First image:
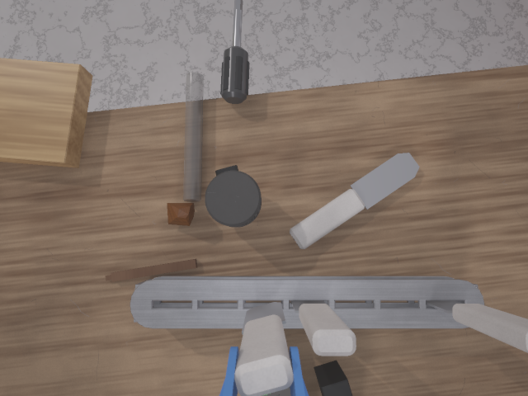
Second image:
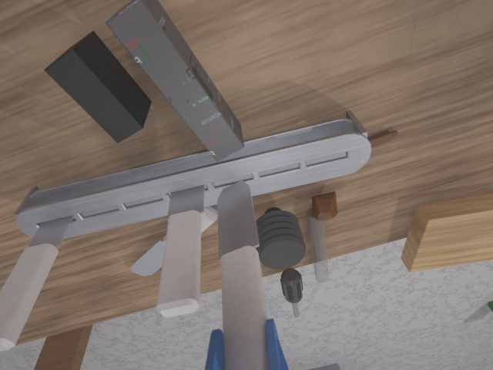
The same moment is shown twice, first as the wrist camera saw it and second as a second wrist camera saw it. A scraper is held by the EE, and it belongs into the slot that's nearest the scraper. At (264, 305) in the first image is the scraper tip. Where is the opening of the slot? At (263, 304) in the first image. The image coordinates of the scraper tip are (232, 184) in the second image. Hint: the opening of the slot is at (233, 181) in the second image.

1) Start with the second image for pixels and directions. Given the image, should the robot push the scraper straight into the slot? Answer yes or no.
No. Roll the scraper 14.2 degrees clockwise, as seen from its rear end. Then slide it straight in.

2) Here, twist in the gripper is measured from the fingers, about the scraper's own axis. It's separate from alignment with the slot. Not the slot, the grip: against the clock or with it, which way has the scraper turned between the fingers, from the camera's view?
against

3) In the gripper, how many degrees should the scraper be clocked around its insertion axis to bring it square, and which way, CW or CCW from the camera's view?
14.2° CW
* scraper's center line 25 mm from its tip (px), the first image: (264, 314)
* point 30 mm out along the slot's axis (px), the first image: (263, 315)
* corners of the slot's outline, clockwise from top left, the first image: (244, 300), (282, 300), (282, 308), (243, 308)
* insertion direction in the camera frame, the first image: [0.00, 0.12, 0.99]
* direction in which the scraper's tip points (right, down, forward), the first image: [0.00, 0.12, 0.99]
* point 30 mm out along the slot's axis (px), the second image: (236, 216)
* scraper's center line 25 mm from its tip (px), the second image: (235, 213)
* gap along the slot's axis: 2.6 mm
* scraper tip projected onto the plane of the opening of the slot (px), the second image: (232, 182)
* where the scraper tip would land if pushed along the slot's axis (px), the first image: (264, 304)
